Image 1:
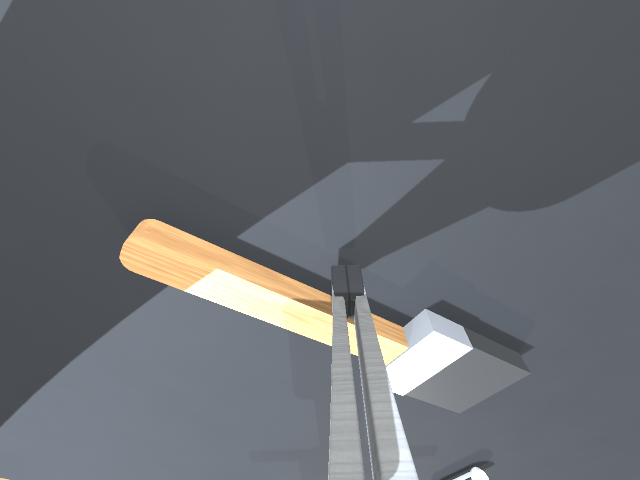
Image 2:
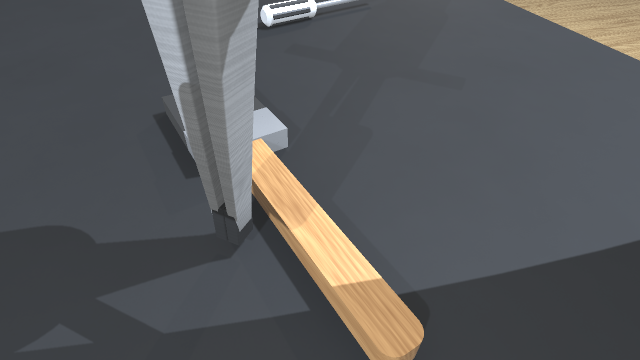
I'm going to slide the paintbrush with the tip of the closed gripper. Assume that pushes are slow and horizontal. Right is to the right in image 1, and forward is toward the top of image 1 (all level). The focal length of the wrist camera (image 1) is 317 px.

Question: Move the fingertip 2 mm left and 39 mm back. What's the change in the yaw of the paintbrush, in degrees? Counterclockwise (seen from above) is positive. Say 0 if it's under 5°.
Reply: 15
